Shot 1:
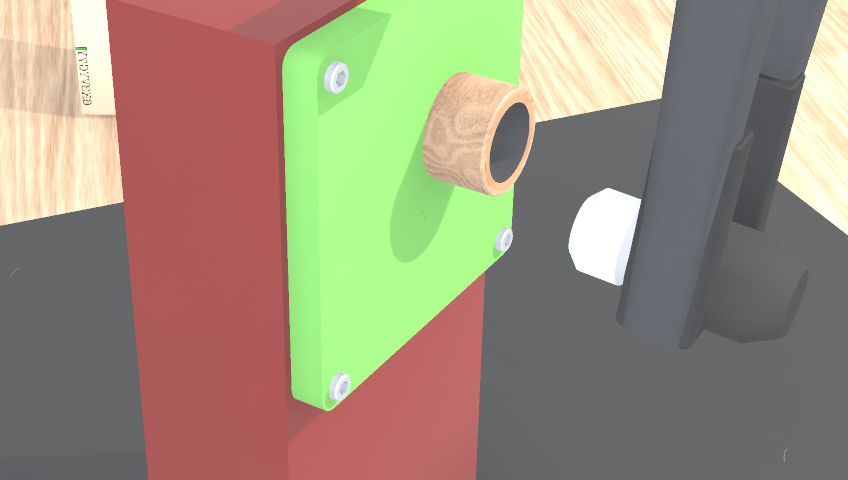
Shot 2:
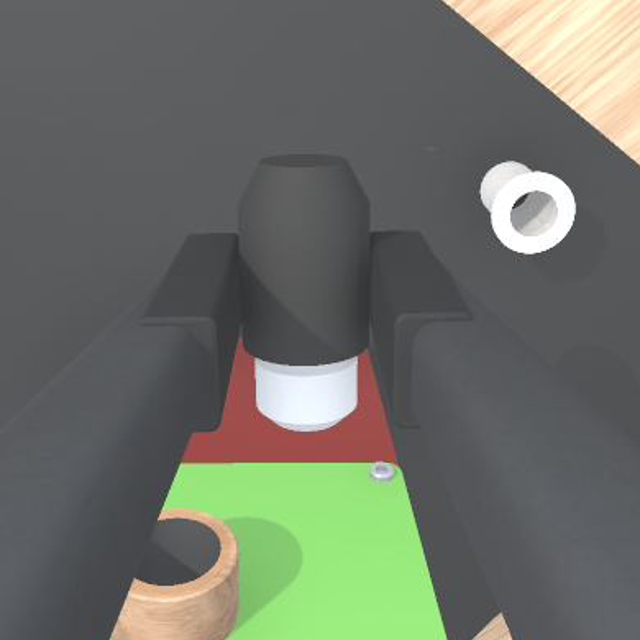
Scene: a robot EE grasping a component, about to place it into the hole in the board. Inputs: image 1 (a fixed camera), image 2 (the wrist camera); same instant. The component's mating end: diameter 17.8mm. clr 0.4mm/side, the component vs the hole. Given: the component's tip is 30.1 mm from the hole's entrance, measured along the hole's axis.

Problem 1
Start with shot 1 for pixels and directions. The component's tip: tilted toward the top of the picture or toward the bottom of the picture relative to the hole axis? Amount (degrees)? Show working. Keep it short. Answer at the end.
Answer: Tip at (582, 225)
30 mm back along its center line: (720, 276)
If it were straight, that would be at (720, 267)
The difference has a component of 8.6 px toward the bottom of the picture
At about 5.13 px/mm, that's 8.6 / 5.13 = 1.7 mm
Its tail end leans asin(1.7 / 30) = 3° that way, so its tip points toward the top of the picture
Final answer: 3 deg up

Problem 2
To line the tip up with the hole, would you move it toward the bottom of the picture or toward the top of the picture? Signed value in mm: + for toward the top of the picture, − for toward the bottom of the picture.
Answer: 12.3

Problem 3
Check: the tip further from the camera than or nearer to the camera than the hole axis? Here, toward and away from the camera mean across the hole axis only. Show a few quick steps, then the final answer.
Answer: Shot 1: tip at (582, 225), hole at (509, 142)
Shot 2: tip at (307, 414), hole at (171, 550)
Let g be the gap along the axis, d the offset away from shot 1's camera, and s the offset downward in shot 1
s ≈ 12.3 mm
In shot 1 it looks 18.7 mm out along the axis: 0.91 g + 0.41 d - 0.01 s = 18.7
In shot 2 it looks 24.3 mm across the axis (right is positive): -0.78 d + 0.62 s = 24.3
Solving: g = 30.3 mm, d = -21.4 mm
Final answer: nearer

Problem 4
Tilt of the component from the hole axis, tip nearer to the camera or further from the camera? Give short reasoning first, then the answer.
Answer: If it were straight, the component would be seen about 69° from end-on
It's seen about 74° from end-on
Its tail end leans 74 - 69 = 5° further from the camera, so its tip points nearer to the camera
Final answer: nearer

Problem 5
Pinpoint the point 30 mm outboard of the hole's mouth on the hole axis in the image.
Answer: (632, 178)

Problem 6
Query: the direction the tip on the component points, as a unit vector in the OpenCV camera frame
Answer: [-0.87, -0.34, 0.35]

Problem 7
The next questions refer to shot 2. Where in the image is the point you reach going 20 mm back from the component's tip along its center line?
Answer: (305, 308)

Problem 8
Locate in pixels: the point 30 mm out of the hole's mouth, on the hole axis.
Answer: (167, 413)

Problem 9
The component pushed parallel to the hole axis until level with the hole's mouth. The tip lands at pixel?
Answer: (301, 550)

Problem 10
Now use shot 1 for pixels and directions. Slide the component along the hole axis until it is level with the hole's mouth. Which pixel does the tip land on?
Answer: (453, 185)
